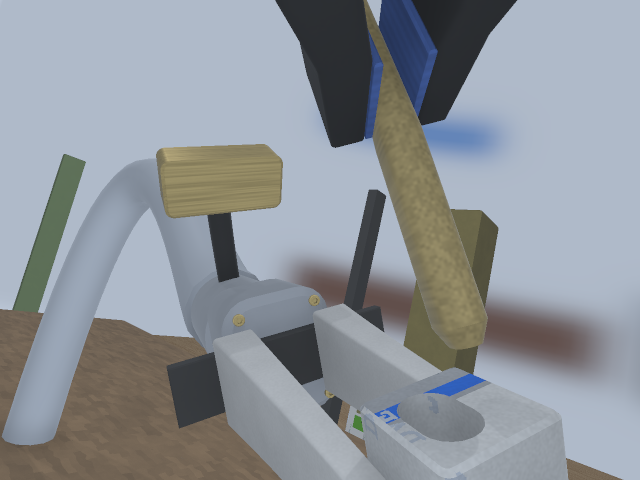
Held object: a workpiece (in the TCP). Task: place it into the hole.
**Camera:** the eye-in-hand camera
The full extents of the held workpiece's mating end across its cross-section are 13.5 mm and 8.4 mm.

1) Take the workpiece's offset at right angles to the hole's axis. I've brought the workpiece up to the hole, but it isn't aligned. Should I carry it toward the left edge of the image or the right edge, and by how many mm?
The left edge, 6.4 mm
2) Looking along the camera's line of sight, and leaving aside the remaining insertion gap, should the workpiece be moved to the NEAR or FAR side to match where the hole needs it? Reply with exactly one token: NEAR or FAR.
NEAR
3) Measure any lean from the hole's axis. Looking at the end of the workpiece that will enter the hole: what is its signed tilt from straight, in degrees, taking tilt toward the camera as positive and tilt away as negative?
13°
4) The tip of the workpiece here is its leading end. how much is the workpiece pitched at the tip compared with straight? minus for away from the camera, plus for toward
+13°
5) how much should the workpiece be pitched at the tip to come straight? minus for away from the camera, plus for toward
-13°
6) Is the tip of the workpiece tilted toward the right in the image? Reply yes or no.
yes
